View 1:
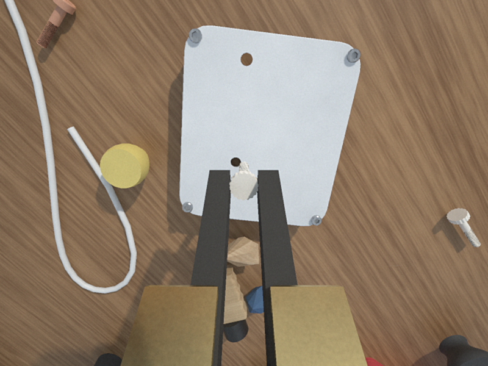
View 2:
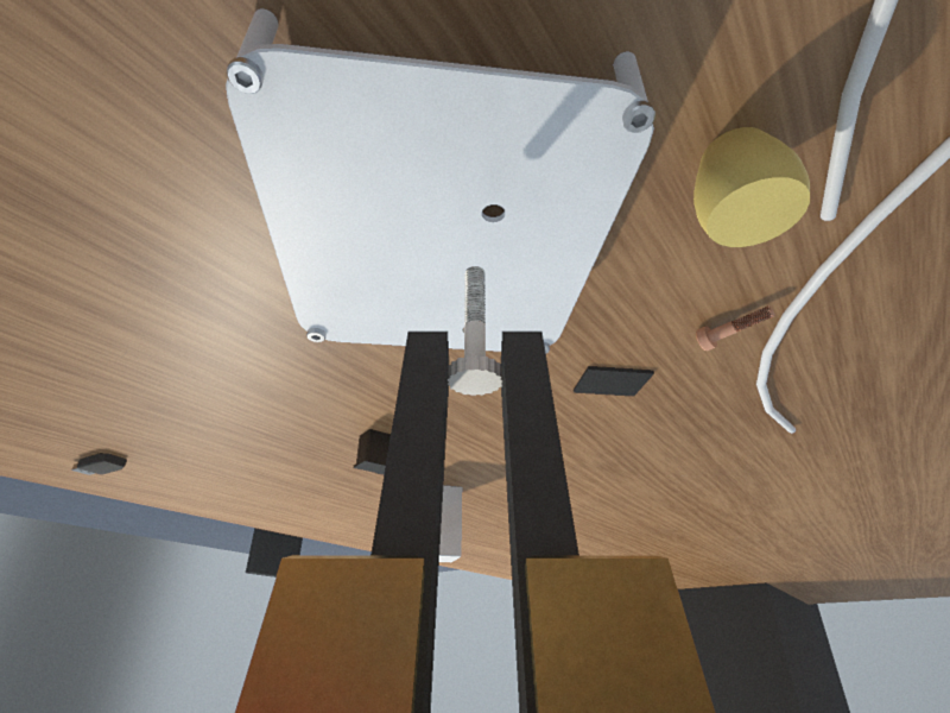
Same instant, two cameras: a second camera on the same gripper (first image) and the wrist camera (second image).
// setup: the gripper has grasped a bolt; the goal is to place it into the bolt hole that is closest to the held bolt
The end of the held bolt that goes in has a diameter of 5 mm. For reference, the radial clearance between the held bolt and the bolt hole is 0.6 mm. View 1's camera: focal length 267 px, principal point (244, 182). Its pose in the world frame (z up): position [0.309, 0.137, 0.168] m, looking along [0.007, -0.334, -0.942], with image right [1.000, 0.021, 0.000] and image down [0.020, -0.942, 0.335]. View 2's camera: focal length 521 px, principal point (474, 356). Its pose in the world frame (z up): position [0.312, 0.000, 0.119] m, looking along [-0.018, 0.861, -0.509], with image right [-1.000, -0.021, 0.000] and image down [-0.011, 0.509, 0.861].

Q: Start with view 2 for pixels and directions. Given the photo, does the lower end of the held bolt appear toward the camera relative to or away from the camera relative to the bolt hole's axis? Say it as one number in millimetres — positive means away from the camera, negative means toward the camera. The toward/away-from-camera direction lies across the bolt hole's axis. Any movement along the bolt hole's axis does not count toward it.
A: +2.6
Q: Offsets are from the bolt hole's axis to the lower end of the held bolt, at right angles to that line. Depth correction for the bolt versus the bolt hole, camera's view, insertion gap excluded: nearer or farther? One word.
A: nearer
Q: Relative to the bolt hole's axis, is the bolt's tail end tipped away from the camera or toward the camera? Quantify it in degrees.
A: 0 deg
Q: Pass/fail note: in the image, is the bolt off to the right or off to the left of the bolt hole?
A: Off to the left
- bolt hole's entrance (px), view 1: (235, 162)
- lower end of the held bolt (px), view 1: (243, 166)
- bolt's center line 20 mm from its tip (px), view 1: (243, 178)
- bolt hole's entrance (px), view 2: (493, 213)
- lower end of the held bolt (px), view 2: (475, 272)
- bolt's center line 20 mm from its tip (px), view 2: (475, 341)
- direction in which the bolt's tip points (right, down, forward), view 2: [0.00, -0.86, 0.51]
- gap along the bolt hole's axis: 17.0 mm
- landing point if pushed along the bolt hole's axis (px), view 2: (475, 221)
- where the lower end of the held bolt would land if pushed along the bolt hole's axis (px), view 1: (243, 157)
